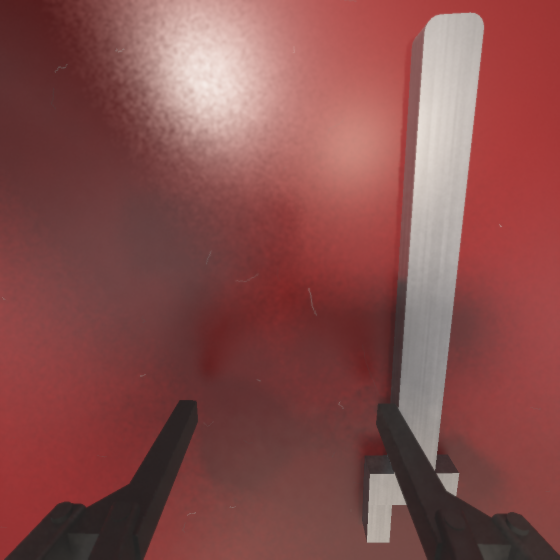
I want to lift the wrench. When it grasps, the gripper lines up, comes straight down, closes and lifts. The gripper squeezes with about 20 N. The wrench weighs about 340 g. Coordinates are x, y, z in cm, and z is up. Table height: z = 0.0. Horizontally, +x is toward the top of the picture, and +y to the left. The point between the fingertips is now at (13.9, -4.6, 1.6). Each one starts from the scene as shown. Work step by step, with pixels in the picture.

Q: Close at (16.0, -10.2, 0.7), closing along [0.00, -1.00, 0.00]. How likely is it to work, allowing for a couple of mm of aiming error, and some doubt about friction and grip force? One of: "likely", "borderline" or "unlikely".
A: Open fingertips: (337, 354) and (516, 356)
Their height above the table: 0.7 cm
Way in: clear.
The fingers overlap it by 0.4 cm from their tips.
Width at the pads: 1.7 cm
Once gripped, the pads press on it head-on.
Weight: about 340 g
Center of mass: (419, 354), 0.0 cm horizontally from the middle of where it's gripped
The pads can hold that.
Answer: likely

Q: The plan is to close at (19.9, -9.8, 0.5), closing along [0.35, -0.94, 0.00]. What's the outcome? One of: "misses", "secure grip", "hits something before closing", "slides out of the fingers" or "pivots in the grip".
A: Open fingertips: (336, 290) and (524, 226)
Their height above the table: 0.5 cm
Way in: clear.
The fingers overlap it by 0.5 cm from their tips.
Width at the pads: 2.1 cm
Once gripped, the pads press on it about 15° from head-on.
Weight: about 340 g
Center of mass: (419, 354), 3.9 cm horizontally from the middle of where it's gripped
That's more twist than the pads can resist.
Answer: pivots in the grip

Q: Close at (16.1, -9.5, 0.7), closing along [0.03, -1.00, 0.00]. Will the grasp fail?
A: Open fingertips: (320, 353) and (500, 350)
Their height above the table: 0.7 cm
Way in: clear.
The fingers overlap it by 0.3 cm from their tips.
Width at the pads: 1.7 cm
Once gripped, the pads press on it head-on.
Weight: about 340 g
Center of mass: (419, 354), 0.2 cm horizontally from the middle of where it's gripped
The pads can hold that.
Answer: No.

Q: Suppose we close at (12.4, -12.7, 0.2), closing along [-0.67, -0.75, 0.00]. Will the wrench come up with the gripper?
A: Open fingertips: (414, 375) and (518, 467)
Their height above the table: 0.2 cm
Way in: a finger hits the wrench at (401, 384).
Answer: No.

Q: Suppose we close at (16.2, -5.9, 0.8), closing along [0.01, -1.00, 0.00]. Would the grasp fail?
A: Open fingertips: (229, 349) and (407, 350)
Their height above the table: 0.8 cm
Way in: a finger hits the wrench at (428, 341).
Answer: Yes

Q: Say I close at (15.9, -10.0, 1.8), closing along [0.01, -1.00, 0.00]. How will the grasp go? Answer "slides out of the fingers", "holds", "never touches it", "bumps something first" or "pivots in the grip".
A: Open fingertips: (337, 370) and (532, 372)
Their height above the table: 1.8 cm
Way in: clear.
Between the pads: nothing. They close 0.8 cm short of it.
Answer: never touches it
